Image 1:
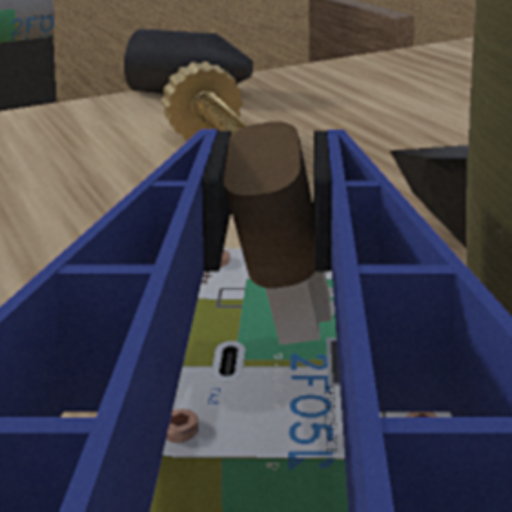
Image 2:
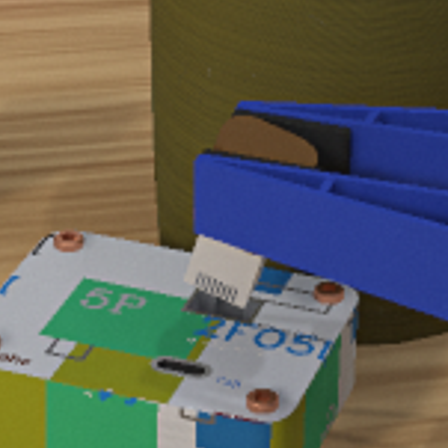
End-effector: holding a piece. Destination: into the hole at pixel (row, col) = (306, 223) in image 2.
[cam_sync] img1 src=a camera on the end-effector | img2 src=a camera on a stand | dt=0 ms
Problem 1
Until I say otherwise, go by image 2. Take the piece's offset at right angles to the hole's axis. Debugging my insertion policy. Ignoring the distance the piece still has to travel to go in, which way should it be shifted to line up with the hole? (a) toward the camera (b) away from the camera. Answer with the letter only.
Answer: b
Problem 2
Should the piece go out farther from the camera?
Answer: Yes
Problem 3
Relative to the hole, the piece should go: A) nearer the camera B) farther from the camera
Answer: B
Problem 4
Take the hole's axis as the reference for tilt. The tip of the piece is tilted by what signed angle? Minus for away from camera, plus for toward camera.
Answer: -15°
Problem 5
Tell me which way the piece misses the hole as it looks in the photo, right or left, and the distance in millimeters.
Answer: Left, 1 millimeter
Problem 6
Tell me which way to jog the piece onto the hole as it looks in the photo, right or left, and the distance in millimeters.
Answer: Right, 1 millimeter
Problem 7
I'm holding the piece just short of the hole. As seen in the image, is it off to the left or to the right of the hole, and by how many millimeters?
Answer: To the left, 1 mm
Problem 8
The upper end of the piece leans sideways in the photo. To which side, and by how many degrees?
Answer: Right, 13°
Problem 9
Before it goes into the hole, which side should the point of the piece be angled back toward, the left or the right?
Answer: It should be angled back toward the right.
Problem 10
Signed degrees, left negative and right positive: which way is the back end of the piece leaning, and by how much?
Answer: +13°
